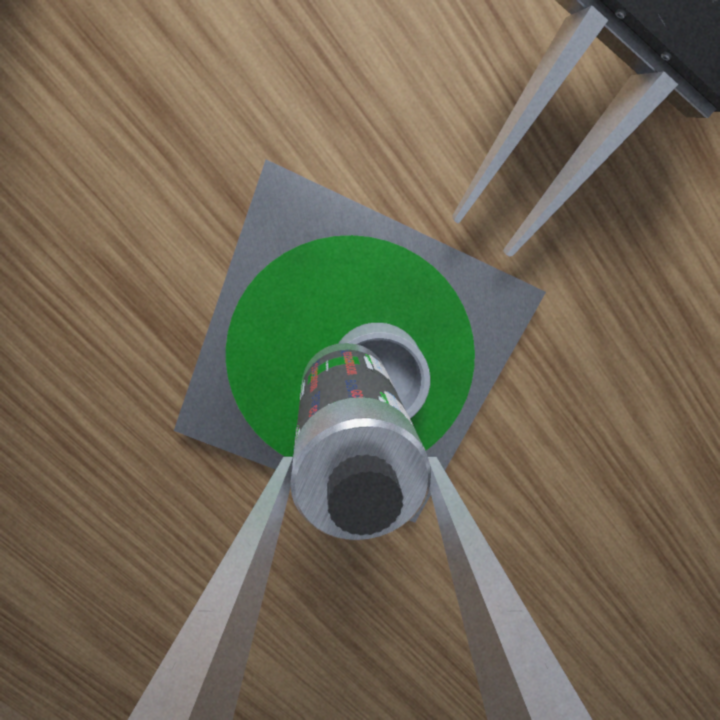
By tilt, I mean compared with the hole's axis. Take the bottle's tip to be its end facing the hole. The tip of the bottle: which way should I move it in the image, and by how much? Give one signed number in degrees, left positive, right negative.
-6°

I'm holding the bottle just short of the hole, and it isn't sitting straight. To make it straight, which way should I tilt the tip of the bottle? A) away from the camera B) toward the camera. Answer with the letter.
A

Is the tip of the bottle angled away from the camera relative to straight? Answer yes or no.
no

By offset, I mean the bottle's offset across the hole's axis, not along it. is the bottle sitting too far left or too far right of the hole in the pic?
too far left

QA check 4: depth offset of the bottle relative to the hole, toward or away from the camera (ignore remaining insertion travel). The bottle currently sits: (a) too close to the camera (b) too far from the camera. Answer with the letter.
a

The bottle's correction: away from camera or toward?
Away from the camera.
